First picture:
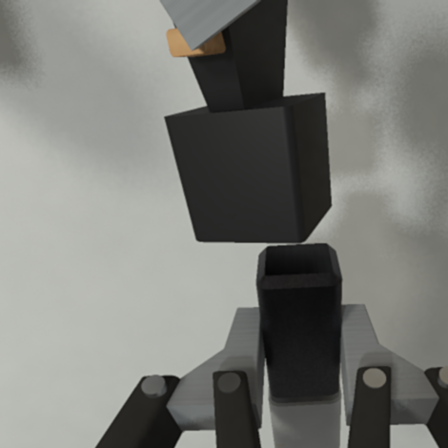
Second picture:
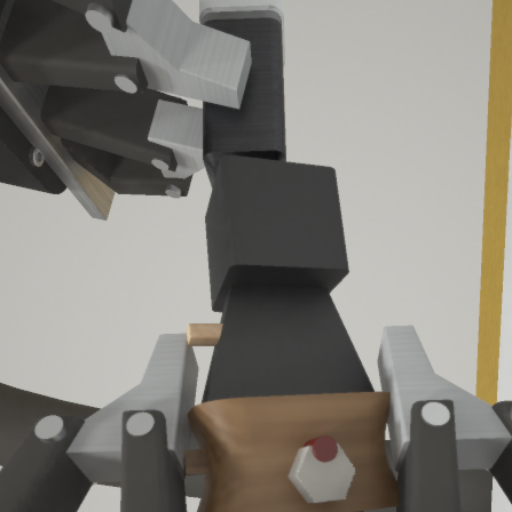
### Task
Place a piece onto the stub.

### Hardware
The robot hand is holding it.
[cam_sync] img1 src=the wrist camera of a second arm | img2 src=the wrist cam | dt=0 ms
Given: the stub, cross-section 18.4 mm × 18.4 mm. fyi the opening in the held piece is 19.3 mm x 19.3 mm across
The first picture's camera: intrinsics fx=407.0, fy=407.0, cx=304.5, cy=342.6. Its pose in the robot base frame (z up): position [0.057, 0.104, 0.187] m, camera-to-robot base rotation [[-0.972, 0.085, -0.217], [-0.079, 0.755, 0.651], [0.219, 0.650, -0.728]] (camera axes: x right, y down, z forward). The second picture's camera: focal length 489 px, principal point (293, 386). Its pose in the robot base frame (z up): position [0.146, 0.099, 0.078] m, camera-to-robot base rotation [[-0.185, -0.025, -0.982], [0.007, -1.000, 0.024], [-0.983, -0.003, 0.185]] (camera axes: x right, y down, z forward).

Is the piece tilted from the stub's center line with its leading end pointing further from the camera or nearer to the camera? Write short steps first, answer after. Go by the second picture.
If it were straight, the piece would be seen about 61° from end-on
It's seen about 57° from end-on
Its back end leans 61 - 57 = 4° nearer to the camera, so its leading end points further from the camera
Answer: Further

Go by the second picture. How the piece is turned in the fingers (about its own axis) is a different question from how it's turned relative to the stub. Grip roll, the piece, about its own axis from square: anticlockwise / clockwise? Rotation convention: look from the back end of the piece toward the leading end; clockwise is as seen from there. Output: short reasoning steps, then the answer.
Across its leading end, its midline runs from (211, 190) to (317, 200)
Square in the fingers, that would run from (211, 200) to (320, 189)
So it's rolled about 19° clockwise
Answer: Clockwise

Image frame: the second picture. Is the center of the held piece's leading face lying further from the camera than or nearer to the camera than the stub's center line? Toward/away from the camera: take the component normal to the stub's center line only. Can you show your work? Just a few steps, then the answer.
The second picture: leading end at (266, 195), stub at (247, 183)
The first picture: leading end at (267, 222), stub at (297, 258)
Let g be the gap along the axis, d the offset away from the second picture's camera, and s the offset to the right in the second picture
s ≈ 4.1 mm
In the second picture it looks 2.4 mm out along the axis: 0.86 g + 0.51 d - 0.01 s = 2.4
In the first picture it looks -6.2 mm across the axis (right is positive): 1.0 d + 0.06 s = -6.2
Solving: g = 6.7 mm, d = -6.4 mm
Answer: Nearer

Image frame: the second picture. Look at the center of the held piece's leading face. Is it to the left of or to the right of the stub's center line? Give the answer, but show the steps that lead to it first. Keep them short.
Leading end at (266, 195), stub at (247, 183)
Gap along the axis ≈ 6.6 mm
Pushed straight on, it lands at (265, 167)
Its miss has a component of 18.3 px to the right
Scale that way ≈ 4.42 px/mm
Offset = 18.3 / 4.42 = 4.1 mm
Answer: Right

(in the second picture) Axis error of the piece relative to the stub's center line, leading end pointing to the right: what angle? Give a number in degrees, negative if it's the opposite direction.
-4

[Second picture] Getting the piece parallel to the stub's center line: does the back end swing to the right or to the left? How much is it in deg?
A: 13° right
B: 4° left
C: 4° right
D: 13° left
B

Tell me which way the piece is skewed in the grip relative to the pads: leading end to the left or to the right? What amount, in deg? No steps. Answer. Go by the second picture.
4° left

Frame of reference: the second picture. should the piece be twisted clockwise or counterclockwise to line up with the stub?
counterclockwise

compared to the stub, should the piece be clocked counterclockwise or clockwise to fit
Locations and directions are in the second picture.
counterclockwise
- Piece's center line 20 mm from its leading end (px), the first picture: (252, 119)
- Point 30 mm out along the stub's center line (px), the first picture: (290, 102)
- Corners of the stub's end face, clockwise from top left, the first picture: (266, 245), (327, 242), (333, 272), (264, 276)
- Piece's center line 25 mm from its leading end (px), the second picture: (277, 302)
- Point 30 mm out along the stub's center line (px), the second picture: (250, 307)
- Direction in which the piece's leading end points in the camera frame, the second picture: [-0.10, -0.98, 0.20]
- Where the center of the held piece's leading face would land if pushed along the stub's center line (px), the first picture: (270, 250)
